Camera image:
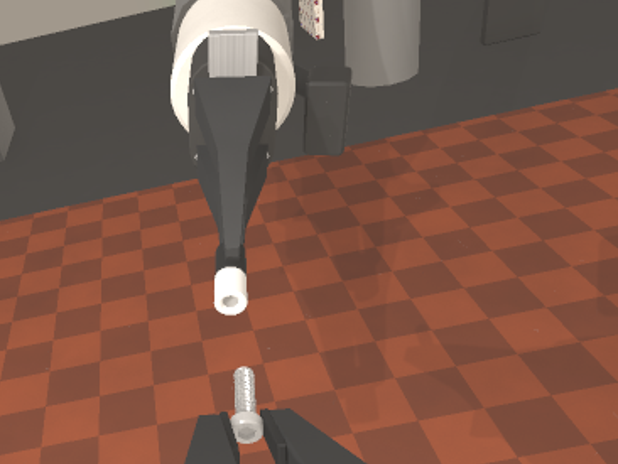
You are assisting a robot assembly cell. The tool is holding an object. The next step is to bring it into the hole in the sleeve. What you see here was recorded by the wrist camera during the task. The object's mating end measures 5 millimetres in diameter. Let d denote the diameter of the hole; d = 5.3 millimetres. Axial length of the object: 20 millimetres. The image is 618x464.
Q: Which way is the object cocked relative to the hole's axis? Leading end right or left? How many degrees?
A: left, 1.0 degrees
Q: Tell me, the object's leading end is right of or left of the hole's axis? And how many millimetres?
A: right, 3.7 mm
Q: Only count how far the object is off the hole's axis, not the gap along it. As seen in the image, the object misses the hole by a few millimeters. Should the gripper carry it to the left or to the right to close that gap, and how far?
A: To the left, 3.7 mm
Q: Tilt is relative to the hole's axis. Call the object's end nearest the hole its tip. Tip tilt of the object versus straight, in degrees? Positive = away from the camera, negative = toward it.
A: +5.7°
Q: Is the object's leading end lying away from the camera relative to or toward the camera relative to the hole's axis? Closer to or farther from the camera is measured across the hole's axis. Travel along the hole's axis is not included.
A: toward
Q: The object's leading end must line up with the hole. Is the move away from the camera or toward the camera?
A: away
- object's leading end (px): (243, 373)
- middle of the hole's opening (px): (230, 303)
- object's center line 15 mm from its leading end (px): (245, 416)
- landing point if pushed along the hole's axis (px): (241, 240)
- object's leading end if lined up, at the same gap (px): (230, 437)
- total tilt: 5.7 degrees
